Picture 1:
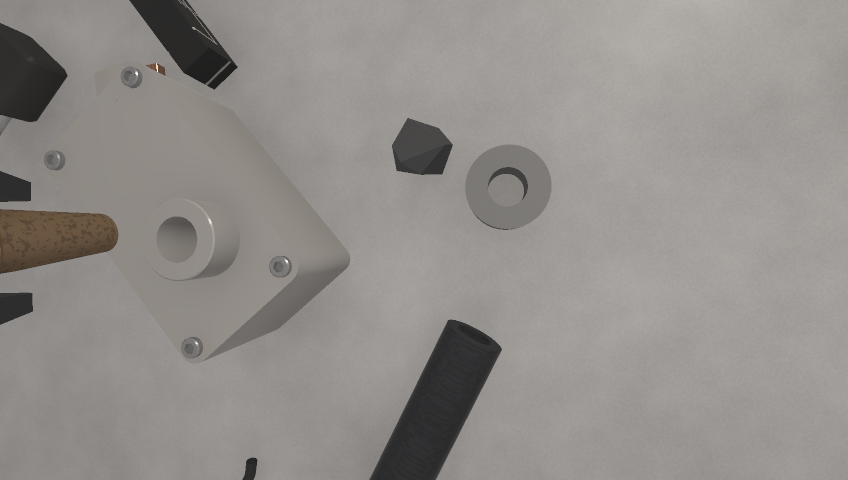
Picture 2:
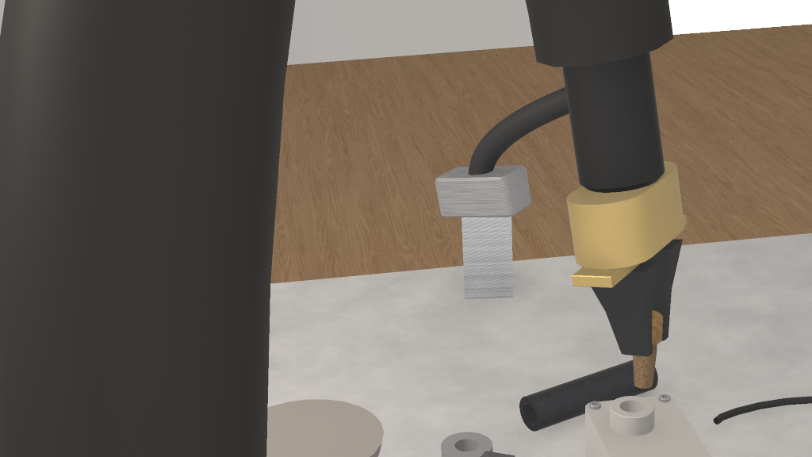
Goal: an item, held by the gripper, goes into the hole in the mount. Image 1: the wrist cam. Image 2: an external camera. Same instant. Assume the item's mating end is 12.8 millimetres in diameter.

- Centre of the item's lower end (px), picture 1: (101, 232)
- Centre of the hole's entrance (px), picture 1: (176, 239)
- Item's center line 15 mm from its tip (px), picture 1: (32, 238)
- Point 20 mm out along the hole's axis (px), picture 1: (109, 239)
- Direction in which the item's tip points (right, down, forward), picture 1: [0.14, -0.10, 0.99]
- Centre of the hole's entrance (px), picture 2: (632, 406)
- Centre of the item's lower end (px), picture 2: (643, 385)
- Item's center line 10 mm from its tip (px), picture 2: (644, 367)
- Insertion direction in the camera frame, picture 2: [0.05, 0.93, 0.35]
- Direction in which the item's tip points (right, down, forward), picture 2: [0.02, 0.96, 0.26]
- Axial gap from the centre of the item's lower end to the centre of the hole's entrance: 16 mm
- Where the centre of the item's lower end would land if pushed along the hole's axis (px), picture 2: (643, 410)
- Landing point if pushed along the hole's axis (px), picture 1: (155, 233)
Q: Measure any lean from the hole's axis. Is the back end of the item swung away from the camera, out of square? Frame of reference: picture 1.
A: No
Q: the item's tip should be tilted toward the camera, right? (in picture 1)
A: yes
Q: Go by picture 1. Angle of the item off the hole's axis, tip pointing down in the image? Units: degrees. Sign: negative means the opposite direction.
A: -6
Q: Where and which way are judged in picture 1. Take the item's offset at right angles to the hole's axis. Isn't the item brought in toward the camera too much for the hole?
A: No
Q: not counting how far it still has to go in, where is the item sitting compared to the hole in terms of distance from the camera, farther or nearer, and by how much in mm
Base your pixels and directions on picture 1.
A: farther, 7 mm
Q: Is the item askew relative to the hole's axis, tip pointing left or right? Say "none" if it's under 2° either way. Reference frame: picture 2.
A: none
